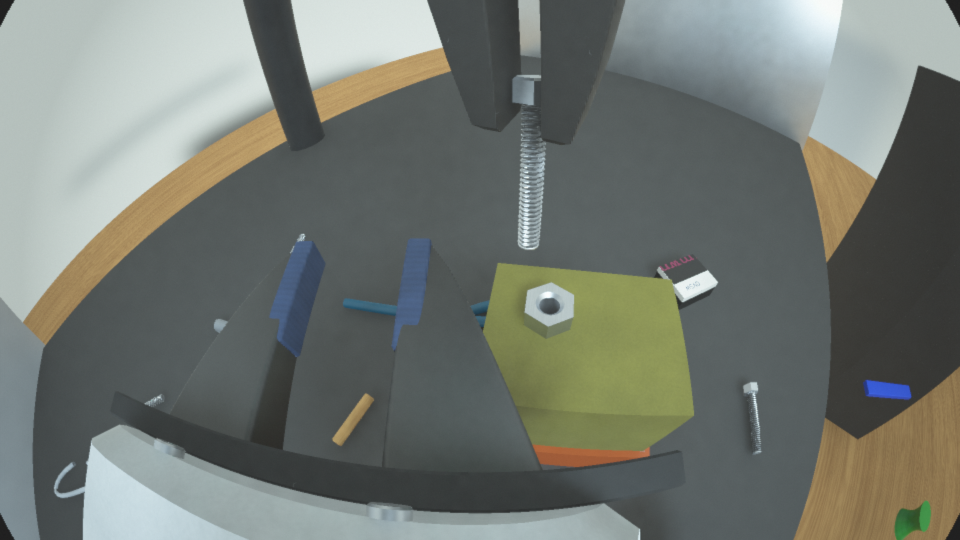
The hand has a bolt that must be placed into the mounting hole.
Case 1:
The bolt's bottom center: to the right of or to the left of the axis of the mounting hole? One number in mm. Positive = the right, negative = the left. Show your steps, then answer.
Bottom at (528, 244), mounting hole at (549, 303)
Gap along the axis ≈ 26.9 mm
Pushed straight in, it lands at (525, 304)
Its miss has a component of 24.6 px to the left
Scale that way ≈ 2.99 px/mm
Offset = 24.6 / 2.99 = 8.2 mm
Answer: -8.2
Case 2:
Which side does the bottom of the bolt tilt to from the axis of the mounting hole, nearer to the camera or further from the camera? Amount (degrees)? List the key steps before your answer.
If it were straight, the bolt would be seen about 47° from end-on
It's seen about 57° from end-on
Its top leans 57 - 47 = 10° further from the camera, so its bottom points nearer to the camera
Answer: 10° nearer
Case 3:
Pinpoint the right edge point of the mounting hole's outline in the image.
(560, 304)
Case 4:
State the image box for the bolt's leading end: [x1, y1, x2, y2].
[517, 238, 538, 250]
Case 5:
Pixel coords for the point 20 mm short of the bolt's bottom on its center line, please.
(532, 176)
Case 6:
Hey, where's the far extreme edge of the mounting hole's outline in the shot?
(550, 295)
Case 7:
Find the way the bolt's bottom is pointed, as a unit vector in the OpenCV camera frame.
[0.03, 0.79, 0.61]
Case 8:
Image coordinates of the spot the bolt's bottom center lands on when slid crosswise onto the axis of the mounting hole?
(558, 244)
